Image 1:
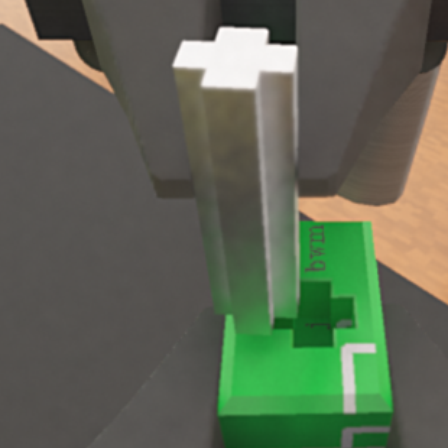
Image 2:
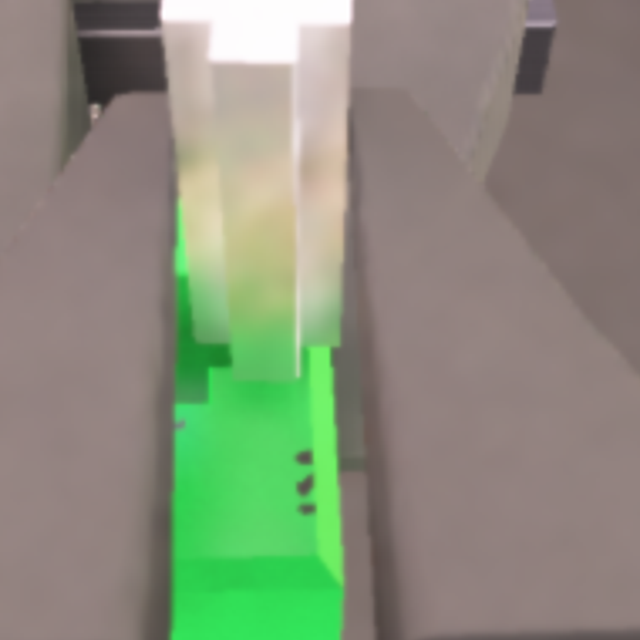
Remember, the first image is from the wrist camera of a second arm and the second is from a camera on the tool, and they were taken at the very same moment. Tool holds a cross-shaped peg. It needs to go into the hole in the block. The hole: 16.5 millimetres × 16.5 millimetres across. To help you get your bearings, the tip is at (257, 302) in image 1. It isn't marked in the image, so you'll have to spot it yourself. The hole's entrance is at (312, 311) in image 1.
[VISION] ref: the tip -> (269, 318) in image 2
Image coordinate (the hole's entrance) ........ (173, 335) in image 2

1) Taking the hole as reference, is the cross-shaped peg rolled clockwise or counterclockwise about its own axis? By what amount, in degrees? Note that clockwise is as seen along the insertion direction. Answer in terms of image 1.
clockwise, 4°

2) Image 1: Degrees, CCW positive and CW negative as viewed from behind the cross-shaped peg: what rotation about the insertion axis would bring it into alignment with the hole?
4°

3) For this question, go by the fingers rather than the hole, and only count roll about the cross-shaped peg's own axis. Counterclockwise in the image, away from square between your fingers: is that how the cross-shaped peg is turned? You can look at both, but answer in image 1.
No

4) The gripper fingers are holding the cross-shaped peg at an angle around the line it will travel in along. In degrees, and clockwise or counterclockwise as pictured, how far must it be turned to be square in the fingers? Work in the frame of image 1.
4 degrees, counterclockwise

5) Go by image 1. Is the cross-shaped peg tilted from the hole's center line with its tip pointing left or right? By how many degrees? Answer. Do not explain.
left, 1°

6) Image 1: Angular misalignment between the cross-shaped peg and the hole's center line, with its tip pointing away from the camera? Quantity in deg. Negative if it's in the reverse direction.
-2

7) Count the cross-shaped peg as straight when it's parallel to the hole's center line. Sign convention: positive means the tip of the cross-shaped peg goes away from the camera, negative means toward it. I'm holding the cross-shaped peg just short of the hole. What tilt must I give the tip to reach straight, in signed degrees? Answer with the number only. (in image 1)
2

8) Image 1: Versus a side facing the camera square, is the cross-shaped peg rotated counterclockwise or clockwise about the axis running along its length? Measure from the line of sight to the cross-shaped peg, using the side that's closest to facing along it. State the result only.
clockwise

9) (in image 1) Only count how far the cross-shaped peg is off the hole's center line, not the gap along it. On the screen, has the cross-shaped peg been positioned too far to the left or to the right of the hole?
It has been positioned too far to the left.

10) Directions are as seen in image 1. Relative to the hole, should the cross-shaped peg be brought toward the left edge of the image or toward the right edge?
It should be brought toward the right edge.
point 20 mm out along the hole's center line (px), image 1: (312, 238)
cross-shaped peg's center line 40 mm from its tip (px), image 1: (241, 117)
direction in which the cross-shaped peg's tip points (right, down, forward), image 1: [-0.03, 0.66, 0.75]
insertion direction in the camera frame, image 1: [-0.02, 0.64, 0.77]
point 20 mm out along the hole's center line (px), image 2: (161, 221)
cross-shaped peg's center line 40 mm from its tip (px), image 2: (260, 66)
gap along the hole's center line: 3 mm
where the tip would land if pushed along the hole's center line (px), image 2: (269, 333)
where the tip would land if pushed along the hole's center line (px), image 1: (258, 312)
